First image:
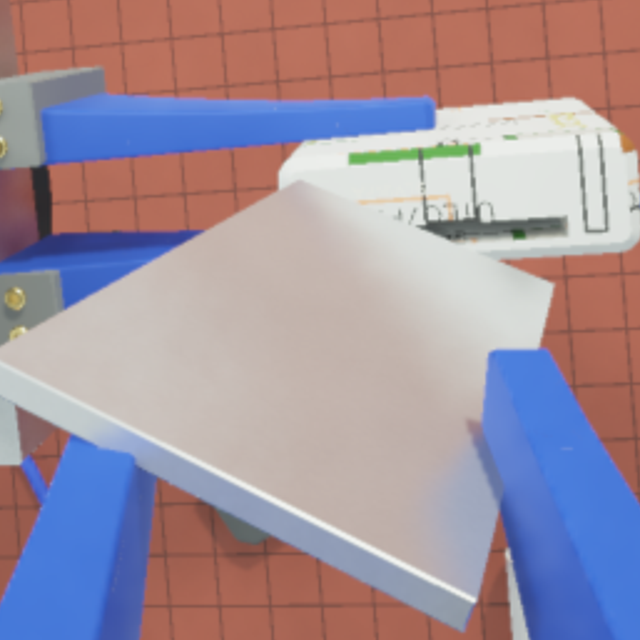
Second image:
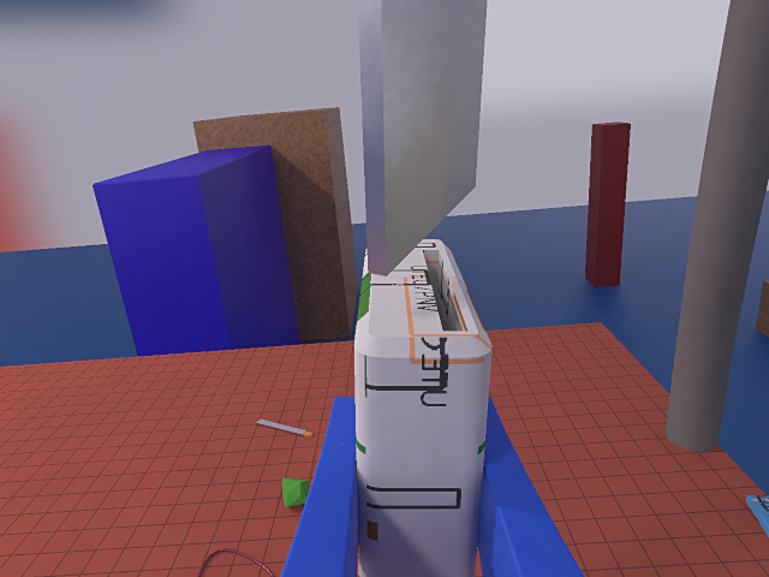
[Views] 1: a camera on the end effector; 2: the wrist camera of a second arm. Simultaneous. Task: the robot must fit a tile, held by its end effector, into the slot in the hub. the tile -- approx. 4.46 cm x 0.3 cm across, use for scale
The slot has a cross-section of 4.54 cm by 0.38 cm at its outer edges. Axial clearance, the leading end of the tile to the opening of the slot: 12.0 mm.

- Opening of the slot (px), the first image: (435, 235)
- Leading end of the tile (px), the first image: (419, 238)
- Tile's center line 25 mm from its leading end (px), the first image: (389, 274)
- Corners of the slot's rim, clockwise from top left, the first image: (305, 233), (567, 215), (569, 237), (307, 253)
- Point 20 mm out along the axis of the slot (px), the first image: (434, 262)
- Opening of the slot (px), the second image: (440, 282)
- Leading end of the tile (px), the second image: (431, 222)
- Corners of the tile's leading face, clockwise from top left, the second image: (368, 273), (461, 185), (475, 187), (386, 277)
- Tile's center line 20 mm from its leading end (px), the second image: (434, 106)
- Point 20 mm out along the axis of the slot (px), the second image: (444, 175)
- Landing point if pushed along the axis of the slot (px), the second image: (429, 286)
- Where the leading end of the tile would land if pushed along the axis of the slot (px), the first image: (420, 223)
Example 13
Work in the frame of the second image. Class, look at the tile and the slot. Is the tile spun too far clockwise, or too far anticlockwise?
clockwise
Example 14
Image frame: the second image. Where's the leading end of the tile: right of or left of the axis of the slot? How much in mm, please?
2.0 mm left
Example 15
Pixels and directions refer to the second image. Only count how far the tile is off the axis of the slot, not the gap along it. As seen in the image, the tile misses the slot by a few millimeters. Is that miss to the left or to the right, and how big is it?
To the left, 2.0 mm
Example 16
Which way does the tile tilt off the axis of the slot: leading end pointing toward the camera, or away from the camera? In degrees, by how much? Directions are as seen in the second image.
9 deg away
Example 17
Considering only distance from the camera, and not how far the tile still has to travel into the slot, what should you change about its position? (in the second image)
Move it farther from the camera
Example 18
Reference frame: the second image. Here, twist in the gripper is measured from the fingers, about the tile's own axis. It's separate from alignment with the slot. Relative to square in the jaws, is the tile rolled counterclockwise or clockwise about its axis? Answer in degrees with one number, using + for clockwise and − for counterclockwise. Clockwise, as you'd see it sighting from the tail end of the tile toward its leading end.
19
